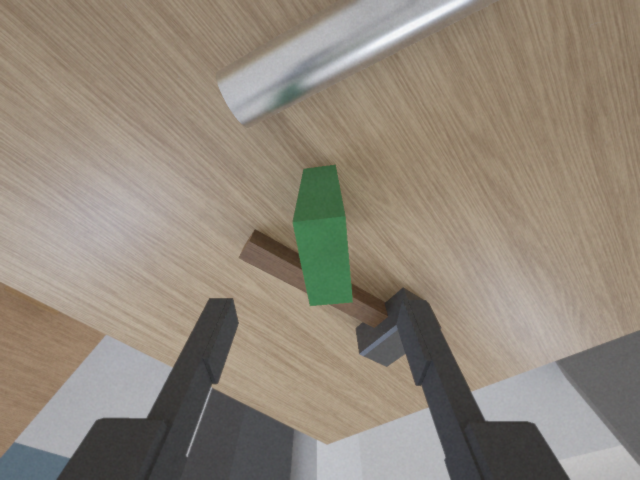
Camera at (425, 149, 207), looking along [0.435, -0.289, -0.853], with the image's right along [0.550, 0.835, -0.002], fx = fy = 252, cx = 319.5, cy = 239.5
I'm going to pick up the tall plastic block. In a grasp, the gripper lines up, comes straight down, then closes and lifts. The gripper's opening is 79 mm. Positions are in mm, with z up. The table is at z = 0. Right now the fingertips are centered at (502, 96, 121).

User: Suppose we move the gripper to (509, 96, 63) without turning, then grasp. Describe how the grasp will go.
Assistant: It's held firmly, and lifts cleanly.
